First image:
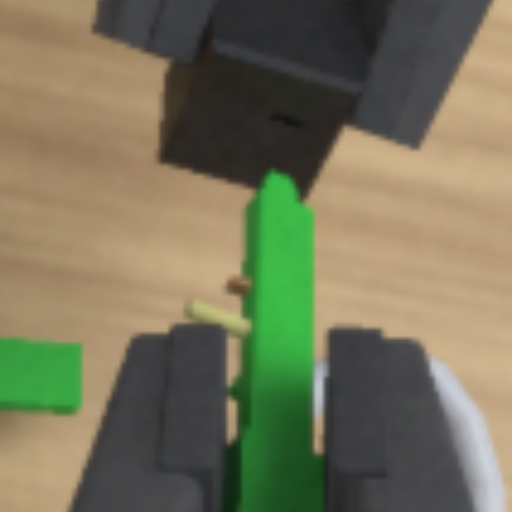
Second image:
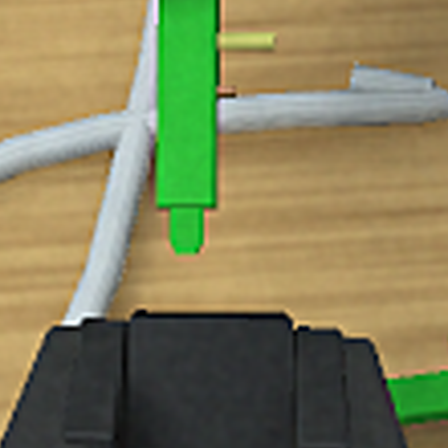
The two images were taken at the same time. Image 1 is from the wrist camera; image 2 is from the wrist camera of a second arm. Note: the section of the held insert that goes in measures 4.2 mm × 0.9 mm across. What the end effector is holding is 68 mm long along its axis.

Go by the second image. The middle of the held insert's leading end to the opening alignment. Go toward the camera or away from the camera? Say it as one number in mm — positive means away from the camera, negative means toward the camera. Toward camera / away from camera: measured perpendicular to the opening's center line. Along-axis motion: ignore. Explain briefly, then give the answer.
The second image: leading end at (186, 254), opening at (186, 316)
The first image: leading end at (280, 177), opening at (287, 121)
Let g be the gap along the axis, d the offset away from the second image's camera, and s the offset to the right in the second image
s ≈ 0.0 mm
In the second image it looks 7.4 mm out along the axis: 1.0 g - 0.09 d = 7.4
In the first image it looks 6.3 mm out along the axis: 0.64 g + 0.71 d - 0.29 s = 6.3
Solving: g = 7.6 mm, d = 2.0 mm
Answer: -2.0
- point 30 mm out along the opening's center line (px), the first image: (283, 305)
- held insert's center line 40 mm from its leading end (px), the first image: (274, 443)
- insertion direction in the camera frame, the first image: [0.04, -0.76, 0.65]
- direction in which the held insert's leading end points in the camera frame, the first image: [0.04, -0.76, 0.65]
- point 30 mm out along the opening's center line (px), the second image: (188, 67)
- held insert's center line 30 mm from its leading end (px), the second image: (188, 9)
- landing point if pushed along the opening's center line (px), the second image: (186, 317)
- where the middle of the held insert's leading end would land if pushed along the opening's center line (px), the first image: (281, 133)
